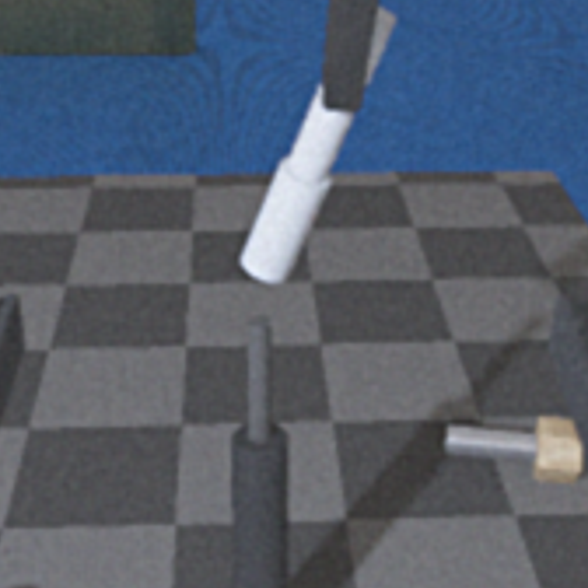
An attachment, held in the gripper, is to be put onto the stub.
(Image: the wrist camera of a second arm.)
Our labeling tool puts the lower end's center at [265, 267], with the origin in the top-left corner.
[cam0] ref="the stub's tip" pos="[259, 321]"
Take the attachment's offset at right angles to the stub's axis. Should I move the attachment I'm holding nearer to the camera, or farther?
I should move it nearer.

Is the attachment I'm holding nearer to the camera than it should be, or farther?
It's farther than it should be.

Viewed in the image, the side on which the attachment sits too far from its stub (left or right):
Right

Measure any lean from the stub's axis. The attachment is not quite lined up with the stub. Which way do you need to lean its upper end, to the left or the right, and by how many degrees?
To the left, 20°

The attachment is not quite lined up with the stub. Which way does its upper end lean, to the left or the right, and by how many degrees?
To the right, 20°

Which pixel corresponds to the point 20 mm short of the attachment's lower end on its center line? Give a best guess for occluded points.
[298, 190]

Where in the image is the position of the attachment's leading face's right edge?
[288, 274]

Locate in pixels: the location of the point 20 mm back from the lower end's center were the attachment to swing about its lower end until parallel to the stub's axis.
[265, 180]

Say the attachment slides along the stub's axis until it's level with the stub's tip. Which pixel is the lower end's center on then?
[265, 295]
